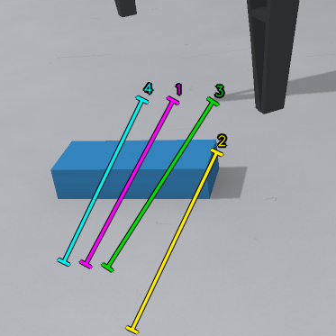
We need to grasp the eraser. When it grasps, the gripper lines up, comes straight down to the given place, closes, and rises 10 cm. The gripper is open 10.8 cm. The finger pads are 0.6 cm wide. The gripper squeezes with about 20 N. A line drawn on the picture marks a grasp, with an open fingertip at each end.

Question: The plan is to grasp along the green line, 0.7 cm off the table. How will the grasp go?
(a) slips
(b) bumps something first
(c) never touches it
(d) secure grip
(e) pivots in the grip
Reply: d
